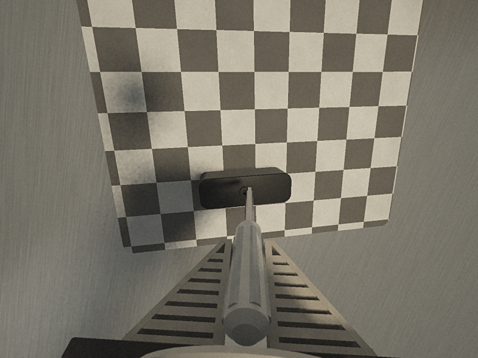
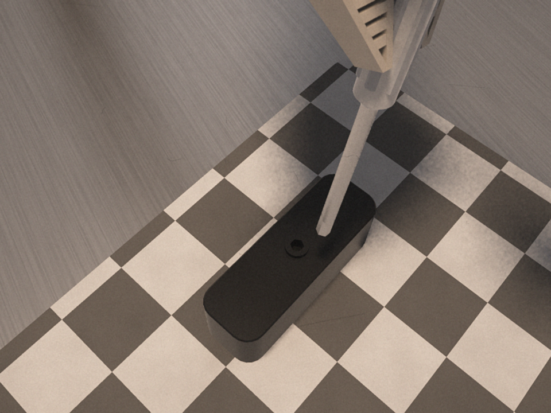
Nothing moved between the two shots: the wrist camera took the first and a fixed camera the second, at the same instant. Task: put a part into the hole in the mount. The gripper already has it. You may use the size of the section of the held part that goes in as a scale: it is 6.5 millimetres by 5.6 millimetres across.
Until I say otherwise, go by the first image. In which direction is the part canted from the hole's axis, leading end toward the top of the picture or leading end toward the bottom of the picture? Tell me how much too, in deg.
Up, 0.7°
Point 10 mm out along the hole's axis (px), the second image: (298, 236)
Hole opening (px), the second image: (297, 245)
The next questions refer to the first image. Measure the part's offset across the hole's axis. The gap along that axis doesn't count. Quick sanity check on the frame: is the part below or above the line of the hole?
Above
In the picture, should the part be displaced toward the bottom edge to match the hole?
Yes
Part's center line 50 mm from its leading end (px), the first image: (249, 211)
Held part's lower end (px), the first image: (249, 189)
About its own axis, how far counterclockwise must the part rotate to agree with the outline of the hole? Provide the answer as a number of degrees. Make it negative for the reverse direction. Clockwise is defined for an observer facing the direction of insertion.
2.9
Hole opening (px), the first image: (245, 192)
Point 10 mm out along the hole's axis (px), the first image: (247, 195)
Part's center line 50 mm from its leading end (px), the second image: (351, 155)
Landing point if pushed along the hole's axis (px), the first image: (244, 181)
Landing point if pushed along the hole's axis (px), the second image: (316, 258)
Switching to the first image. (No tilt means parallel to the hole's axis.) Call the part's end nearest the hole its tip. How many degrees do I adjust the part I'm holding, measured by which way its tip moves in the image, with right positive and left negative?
-11.9°
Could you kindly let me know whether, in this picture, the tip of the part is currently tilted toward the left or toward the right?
The tip is tilted toward the right.
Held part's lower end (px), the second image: (322, 231)
